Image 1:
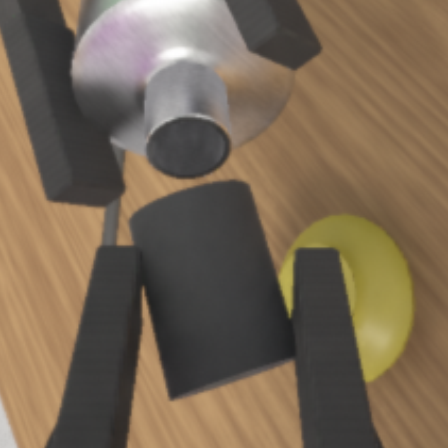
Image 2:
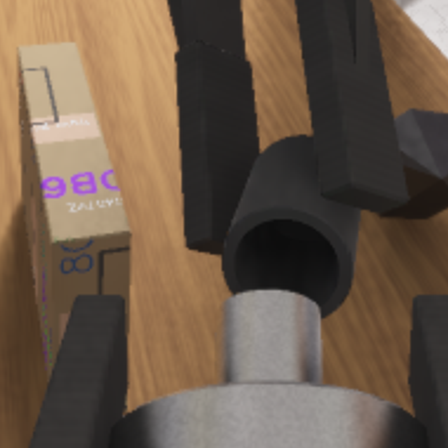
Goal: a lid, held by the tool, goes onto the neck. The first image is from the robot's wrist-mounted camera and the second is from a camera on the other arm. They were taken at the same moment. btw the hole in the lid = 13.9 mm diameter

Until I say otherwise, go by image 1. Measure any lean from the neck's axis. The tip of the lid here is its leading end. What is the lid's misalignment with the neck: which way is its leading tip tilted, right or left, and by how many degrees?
Left, 12 degrees
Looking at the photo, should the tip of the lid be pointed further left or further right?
It should be pointed further right.
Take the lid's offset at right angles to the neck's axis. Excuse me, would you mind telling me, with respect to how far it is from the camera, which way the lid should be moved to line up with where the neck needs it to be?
Nearer the camera
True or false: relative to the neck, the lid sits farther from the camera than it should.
True
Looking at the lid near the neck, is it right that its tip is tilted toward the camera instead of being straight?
Yes
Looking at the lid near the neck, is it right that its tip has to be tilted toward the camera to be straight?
No
